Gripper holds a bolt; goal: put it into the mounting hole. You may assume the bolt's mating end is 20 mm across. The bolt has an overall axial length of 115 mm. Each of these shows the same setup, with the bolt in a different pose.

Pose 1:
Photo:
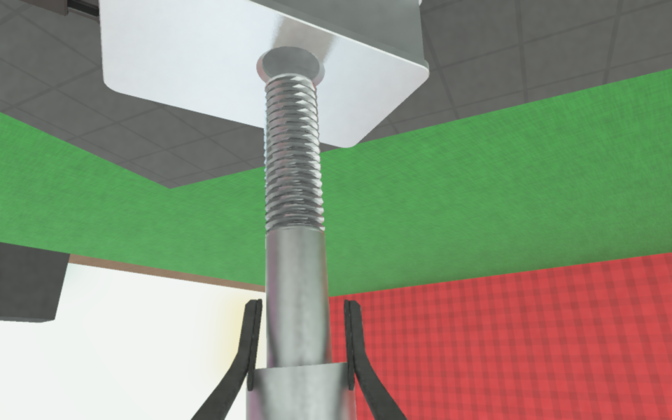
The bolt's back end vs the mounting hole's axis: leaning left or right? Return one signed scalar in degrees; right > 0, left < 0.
4
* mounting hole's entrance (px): (290, 71)

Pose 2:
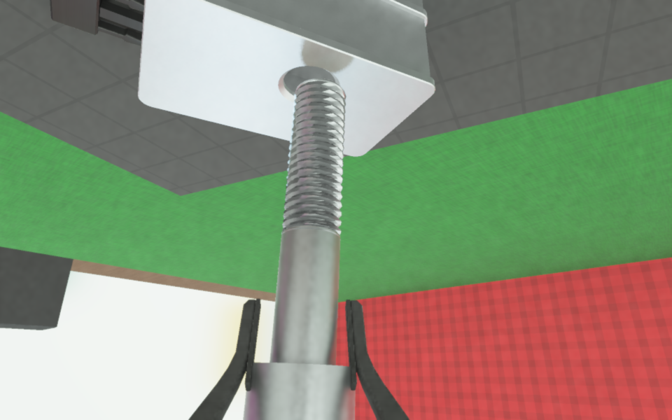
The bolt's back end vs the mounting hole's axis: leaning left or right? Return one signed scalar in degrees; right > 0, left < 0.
-2
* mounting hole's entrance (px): (309, 87)

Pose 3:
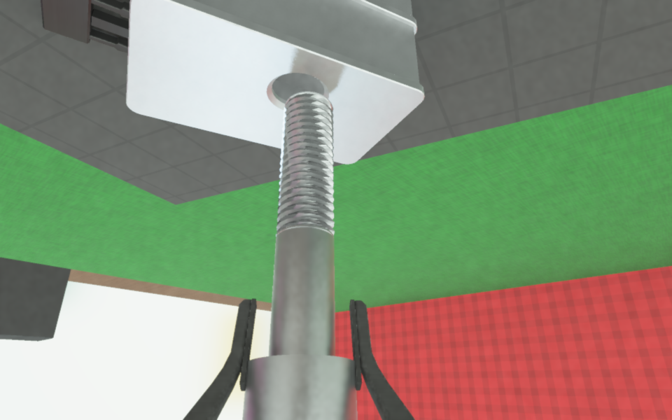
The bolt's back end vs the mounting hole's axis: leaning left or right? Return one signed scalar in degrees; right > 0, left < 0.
0
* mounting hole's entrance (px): (298, 94)

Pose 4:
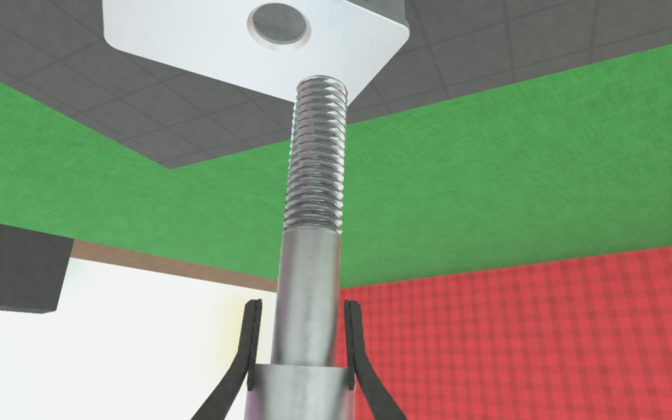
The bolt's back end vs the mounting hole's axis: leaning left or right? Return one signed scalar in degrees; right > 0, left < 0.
-2
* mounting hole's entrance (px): (279, 28)

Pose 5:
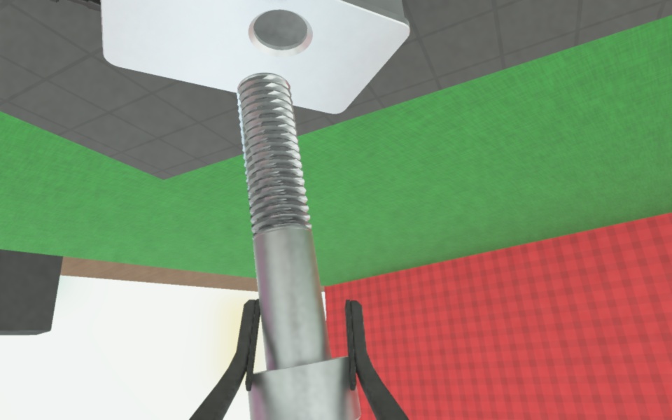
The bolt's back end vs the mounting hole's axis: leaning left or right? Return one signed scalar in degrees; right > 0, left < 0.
6
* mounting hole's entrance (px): (280, 34)

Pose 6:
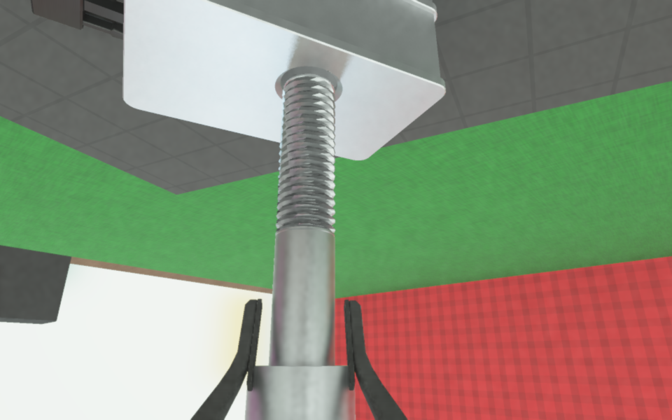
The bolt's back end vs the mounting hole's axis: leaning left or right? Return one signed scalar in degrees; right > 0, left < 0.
0
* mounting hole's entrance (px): (308, 89)

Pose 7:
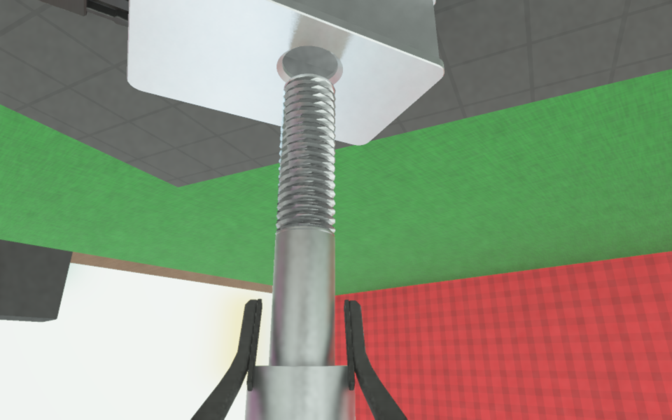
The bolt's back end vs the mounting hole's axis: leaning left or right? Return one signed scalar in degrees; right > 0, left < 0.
0
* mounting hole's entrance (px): (309, 69)
